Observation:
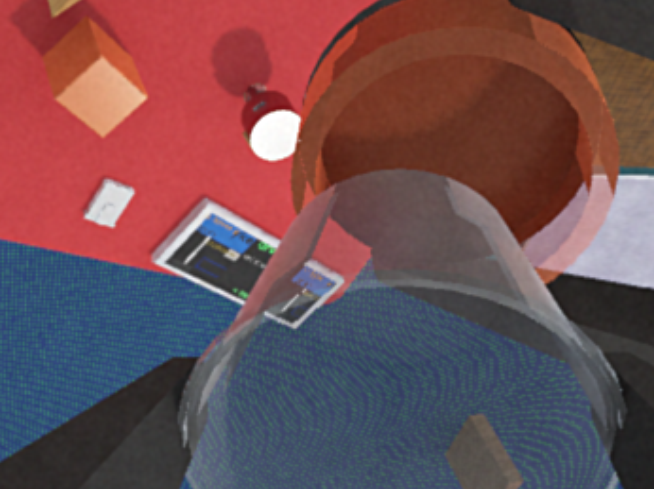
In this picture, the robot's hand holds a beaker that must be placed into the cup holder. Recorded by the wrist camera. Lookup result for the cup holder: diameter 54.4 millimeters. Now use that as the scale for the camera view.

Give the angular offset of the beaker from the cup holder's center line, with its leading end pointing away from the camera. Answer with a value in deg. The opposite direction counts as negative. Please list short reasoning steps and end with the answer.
Leading end at (395, 275)
30 mm back along its center line: (396, 391)
If it were straight, that would be at (395, 393)
The difference has a component of 2.3 px nearer to the camera
At about 4.7 px/mm, that's 2.3 / 4.7 = 0.5 mm
Its back end leans asin(0.5 / 30) = 1° that way, so its leading end points further from the camera
=> 1

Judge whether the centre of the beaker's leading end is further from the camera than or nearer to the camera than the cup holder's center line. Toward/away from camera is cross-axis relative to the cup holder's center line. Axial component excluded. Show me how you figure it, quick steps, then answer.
Leading end at (395, 275), cup holder at (451, 189)
Gap along the axis ≈ 26.5 mm
Pushed straight in, it lands at (396, 196)
Its miss has a component of 3.8 px further from the camera
Scale that way ≈ 4.36 px/mm
Offset = 3.8 / 4.36 = 0.9 mm
=> further

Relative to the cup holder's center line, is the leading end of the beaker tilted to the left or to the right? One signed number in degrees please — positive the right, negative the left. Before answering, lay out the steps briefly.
Leading end at (395, 275)
30 mm back along its center line: (396, 391)
If it were straight, that would be at (395, 393)
The difference has a component of 1.7 px to the right
At about 6.61 px/mm, that's 1.7 / 6.61 = 0.3 mm
Its back end leans asin(0.3 / 30) = 1° that way, so its leading end points to the left
=> -1
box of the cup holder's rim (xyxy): [314, 54, 592, 296]
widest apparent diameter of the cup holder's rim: 279 px
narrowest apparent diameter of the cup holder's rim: 239 px
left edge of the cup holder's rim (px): (315, 198)
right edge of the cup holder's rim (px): (592, 179)
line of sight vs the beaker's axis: 36°
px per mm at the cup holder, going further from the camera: 4.4
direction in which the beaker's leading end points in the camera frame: [0.07, -0.67, 0.74]
